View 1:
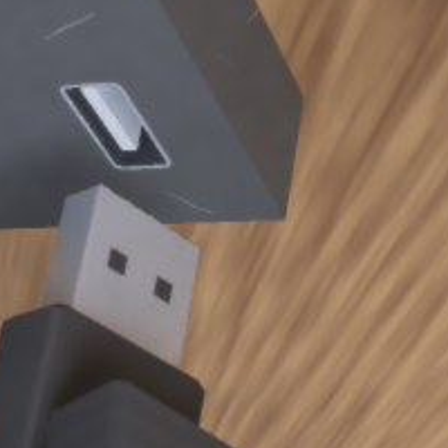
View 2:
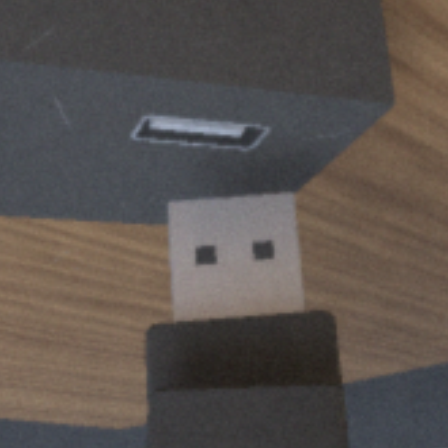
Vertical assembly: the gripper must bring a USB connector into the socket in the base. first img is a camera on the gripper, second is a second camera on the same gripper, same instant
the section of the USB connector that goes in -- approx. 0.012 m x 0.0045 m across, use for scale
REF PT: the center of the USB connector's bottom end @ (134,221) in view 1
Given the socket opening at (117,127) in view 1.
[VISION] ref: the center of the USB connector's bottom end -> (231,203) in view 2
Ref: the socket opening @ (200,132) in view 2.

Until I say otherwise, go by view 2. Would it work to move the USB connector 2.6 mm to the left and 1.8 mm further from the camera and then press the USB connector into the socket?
No. Roll the USB connector 24° clockwise, as seen from its back end. Then make that move, and slide it straight in.

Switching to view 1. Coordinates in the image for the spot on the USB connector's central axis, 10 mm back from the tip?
(111,328)

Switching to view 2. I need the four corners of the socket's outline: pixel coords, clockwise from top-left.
(147,116), (267,128), (249,147), (133,137)

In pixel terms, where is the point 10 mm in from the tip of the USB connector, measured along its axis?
(239,304)

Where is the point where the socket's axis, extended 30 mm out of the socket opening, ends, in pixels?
(219,434)

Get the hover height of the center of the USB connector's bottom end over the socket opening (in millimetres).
8.5

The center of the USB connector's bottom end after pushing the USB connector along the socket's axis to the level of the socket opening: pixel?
(225,123)

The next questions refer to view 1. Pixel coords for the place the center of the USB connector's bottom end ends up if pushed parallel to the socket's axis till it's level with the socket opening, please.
(151,136)
